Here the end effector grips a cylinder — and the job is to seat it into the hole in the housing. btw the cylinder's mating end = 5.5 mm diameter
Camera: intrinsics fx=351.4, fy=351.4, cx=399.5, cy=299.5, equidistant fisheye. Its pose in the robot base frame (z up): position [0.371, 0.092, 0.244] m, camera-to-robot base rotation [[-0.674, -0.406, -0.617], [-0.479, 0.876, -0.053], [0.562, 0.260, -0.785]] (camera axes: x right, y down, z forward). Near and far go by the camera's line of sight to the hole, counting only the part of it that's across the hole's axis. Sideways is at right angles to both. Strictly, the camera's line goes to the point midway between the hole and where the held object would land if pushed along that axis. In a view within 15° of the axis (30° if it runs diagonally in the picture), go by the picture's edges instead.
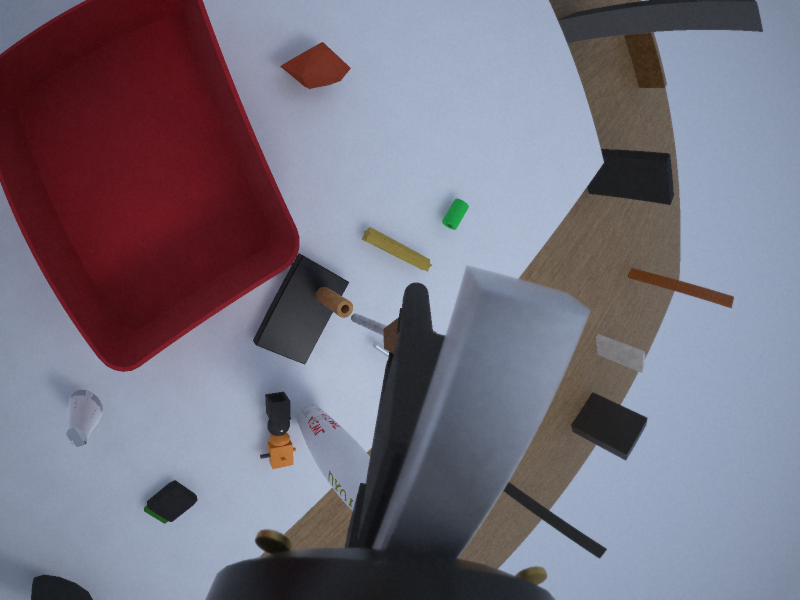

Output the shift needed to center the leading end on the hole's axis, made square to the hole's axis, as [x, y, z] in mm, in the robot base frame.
[-2.3, -1.0, 0.0]

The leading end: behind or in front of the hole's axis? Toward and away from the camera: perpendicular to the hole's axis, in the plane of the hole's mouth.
In front

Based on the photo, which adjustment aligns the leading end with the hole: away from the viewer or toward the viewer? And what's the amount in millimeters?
Away, 2.2 mm

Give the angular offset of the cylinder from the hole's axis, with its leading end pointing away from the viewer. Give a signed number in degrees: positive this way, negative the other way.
9

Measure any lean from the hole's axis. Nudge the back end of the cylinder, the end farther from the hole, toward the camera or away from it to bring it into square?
Away from it

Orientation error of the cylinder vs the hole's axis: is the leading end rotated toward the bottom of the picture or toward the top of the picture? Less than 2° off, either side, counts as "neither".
Down

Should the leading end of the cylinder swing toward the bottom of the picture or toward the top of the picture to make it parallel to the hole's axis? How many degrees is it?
Up, 4°

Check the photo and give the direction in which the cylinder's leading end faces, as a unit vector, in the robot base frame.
[-0.16, 0.09, -0.98]

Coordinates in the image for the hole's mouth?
(345, 309)

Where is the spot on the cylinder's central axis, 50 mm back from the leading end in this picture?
(394, 334)

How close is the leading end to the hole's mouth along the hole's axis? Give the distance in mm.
18.9 mm

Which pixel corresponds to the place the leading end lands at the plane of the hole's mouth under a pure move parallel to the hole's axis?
(341, 309)
